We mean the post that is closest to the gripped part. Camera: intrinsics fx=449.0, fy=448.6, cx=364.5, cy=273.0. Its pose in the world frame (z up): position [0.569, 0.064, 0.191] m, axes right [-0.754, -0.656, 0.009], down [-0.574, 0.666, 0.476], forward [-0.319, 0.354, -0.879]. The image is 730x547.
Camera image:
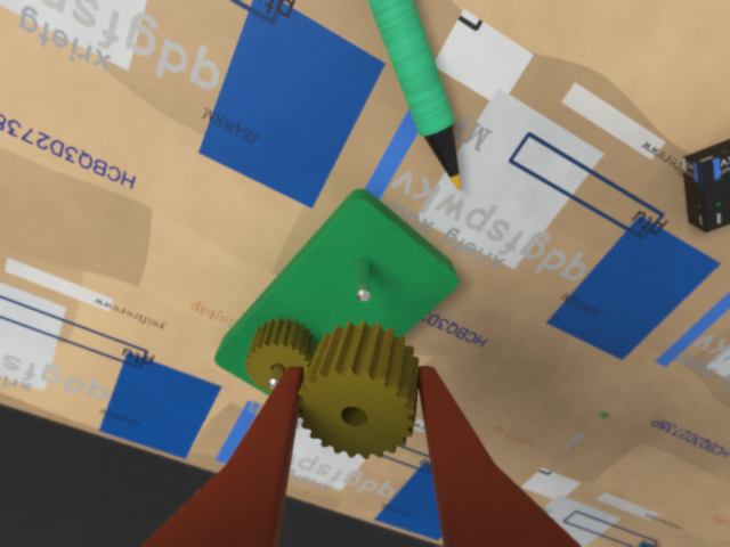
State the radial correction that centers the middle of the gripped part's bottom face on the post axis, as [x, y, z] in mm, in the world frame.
[-4.0, 5.5, 0.0]
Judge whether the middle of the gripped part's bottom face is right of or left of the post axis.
Right
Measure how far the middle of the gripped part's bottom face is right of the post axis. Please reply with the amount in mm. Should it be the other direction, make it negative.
0.7
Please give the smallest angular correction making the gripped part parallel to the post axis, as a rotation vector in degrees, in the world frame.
[7, -7, 0]
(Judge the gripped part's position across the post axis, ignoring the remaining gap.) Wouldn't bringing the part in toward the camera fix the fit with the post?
No
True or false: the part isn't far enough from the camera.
True
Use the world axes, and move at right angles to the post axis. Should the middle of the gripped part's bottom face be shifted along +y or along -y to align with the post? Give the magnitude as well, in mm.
5.5 mm +y
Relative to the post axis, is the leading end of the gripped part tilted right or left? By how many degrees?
9.9° right
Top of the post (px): (363, 297)
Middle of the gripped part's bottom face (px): (367, 364)
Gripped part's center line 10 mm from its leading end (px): (360, 389)
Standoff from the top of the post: 46.9 mm
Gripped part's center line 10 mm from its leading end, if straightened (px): (367, 389)
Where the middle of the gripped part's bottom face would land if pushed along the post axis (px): (365, 282)
